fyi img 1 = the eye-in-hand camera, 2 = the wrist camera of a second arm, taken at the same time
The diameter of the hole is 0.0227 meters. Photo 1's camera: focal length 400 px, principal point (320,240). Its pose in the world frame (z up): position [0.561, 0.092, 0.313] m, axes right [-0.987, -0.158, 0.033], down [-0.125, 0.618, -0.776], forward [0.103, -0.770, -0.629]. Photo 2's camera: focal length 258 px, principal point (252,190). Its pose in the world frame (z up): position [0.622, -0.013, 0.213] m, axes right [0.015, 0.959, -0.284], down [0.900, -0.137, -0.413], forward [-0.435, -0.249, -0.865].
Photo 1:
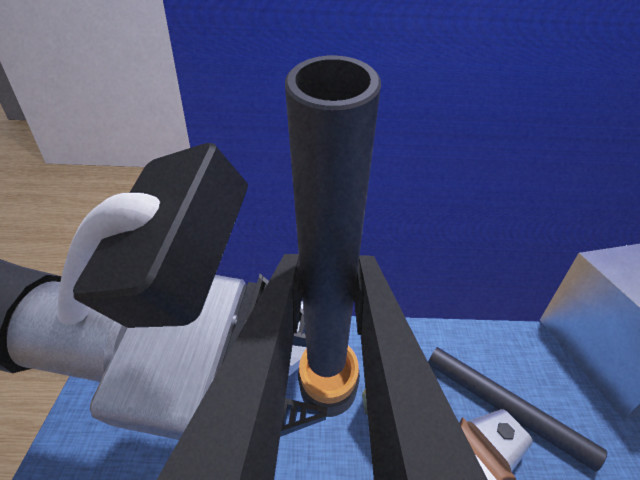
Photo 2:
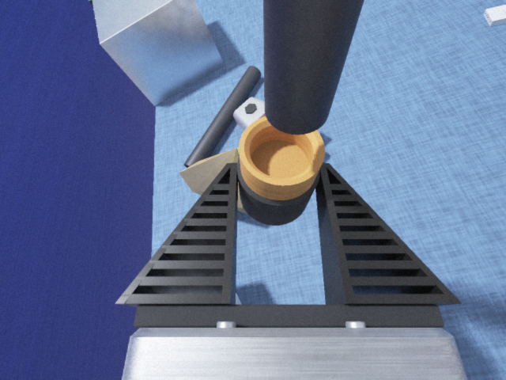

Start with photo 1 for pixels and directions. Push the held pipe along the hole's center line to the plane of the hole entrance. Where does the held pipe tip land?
(326,370)
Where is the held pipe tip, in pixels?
(326,357)
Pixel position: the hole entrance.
(328,366)
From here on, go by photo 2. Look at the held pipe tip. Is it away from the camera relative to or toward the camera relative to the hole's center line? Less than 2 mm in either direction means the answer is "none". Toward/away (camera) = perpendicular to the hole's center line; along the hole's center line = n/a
none
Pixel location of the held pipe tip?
(296,108)
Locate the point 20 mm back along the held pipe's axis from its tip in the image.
(306,40)
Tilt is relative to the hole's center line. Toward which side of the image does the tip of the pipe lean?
Right
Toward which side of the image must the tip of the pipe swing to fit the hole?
Left
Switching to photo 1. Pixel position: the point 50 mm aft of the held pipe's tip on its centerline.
(327,305)
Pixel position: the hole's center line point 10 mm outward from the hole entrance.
(328,360)
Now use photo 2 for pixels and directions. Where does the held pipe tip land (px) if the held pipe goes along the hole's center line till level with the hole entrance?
(288,148)
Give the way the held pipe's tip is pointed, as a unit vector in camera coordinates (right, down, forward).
[0.05, 0.43, 0.90]
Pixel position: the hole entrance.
(281,147)
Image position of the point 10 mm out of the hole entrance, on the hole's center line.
(284,128)
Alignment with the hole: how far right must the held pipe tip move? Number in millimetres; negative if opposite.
-2
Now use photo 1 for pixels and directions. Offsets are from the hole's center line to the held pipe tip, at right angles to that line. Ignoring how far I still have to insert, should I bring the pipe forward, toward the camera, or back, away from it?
I should bring it back.
